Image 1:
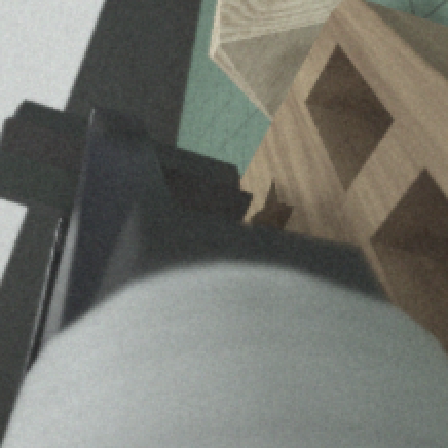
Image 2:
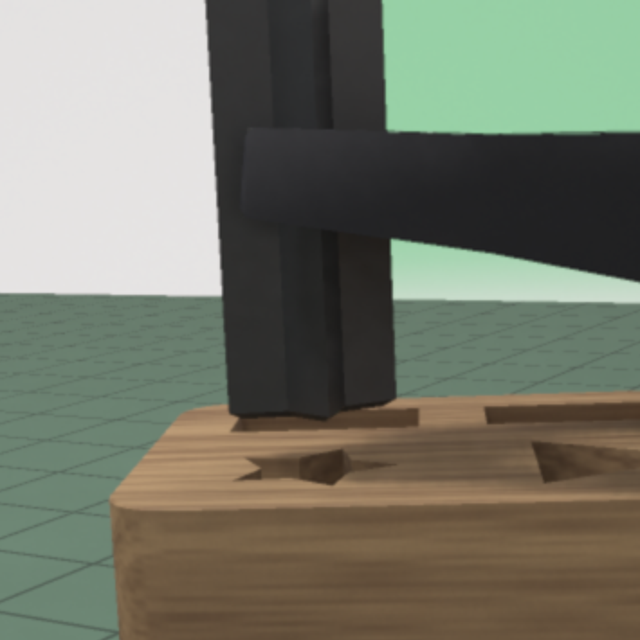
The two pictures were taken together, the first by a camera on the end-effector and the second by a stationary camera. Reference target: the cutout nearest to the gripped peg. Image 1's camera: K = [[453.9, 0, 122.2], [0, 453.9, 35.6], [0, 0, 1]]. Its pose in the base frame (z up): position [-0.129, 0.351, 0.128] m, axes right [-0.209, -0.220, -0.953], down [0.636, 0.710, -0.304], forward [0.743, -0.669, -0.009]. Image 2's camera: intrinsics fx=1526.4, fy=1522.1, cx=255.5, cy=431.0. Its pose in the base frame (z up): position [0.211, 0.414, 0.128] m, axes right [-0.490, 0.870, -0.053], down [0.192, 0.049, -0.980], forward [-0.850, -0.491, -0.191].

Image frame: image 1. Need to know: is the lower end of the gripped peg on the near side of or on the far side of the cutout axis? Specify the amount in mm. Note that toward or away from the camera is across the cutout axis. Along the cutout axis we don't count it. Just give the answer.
0 mm
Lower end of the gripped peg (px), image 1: (233, 219)
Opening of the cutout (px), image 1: (268, 229)
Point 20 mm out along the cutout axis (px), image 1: (199, 207)
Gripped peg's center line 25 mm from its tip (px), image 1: (147, 192)
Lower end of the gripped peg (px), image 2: (307, 409)
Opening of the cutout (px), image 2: (310, 467)
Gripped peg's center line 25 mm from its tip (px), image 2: (300, 258)
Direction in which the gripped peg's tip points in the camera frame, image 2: [0.05, 0.98, 0.19]
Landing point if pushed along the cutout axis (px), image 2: (310, 467)
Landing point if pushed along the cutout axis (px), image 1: (268, 229)
